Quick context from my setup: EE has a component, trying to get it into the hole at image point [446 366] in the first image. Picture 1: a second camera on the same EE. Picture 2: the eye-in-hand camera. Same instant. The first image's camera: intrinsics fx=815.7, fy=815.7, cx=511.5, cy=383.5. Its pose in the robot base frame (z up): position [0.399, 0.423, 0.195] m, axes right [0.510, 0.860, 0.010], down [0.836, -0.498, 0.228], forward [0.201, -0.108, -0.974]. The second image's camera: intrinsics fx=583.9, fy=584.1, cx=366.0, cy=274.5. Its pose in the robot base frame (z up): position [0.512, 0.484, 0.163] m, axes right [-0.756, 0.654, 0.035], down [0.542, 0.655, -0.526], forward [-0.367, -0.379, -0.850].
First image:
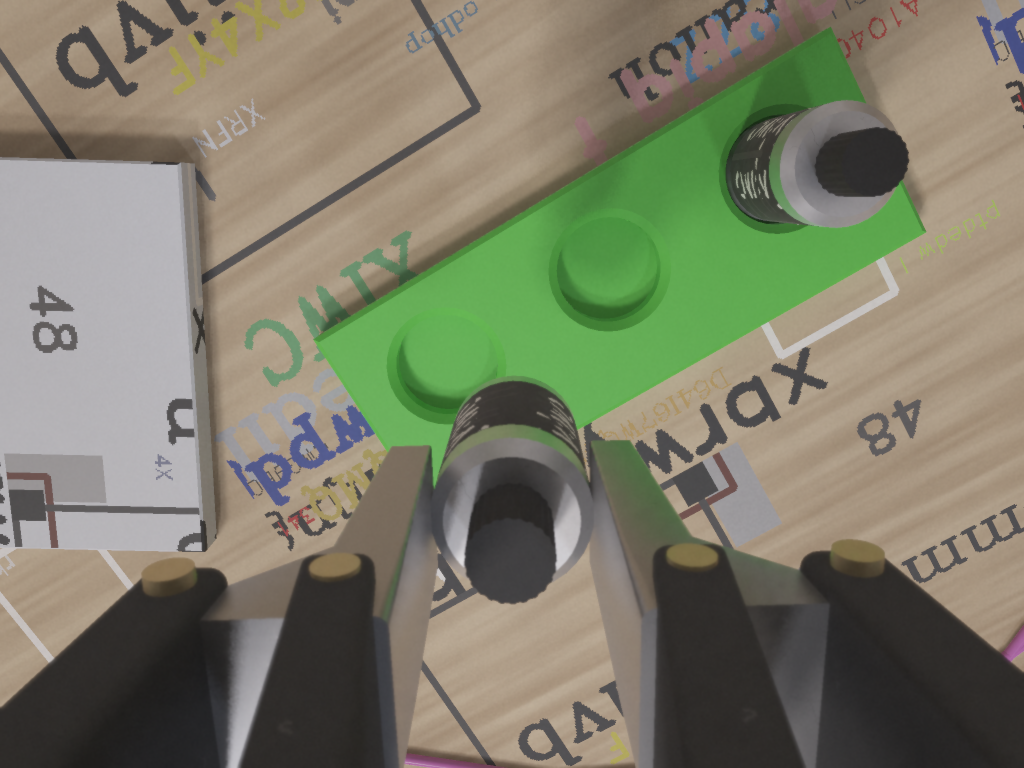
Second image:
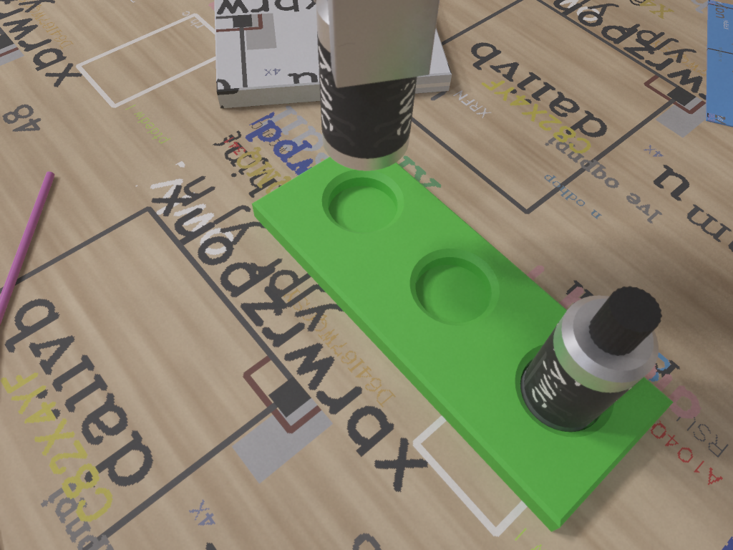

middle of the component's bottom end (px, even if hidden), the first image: [514, 432]
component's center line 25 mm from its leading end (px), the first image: [513, 479]
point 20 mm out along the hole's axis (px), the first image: [440, 386]
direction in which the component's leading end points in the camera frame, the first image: [0.01, -0.23, 0.97]
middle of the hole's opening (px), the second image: [363, 200]
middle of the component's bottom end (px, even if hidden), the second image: [365, 144]
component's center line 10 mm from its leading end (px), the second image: [366, 114]
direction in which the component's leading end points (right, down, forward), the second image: [-0.03, 0.55, 0.84]
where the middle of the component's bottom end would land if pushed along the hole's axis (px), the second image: [361, 238]
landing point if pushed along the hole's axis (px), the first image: [512, 380]
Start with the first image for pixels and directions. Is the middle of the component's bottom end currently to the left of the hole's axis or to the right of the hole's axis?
right
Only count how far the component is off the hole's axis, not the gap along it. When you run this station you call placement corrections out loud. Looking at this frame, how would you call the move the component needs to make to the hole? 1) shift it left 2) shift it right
1
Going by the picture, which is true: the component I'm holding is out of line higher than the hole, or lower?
lower
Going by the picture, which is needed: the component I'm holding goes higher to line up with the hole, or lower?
higher
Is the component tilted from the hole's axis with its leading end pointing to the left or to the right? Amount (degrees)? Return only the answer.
right, 1.4°
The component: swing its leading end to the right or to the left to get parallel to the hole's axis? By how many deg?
left, 1.4°
